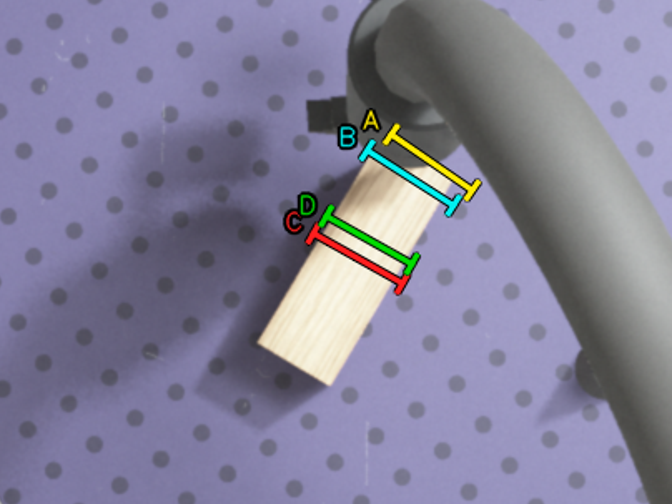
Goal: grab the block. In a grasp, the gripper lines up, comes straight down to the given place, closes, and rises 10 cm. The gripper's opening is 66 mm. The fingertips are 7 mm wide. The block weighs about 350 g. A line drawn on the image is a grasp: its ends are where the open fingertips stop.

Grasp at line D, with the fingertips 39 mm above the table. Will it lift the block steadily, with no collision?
Yes
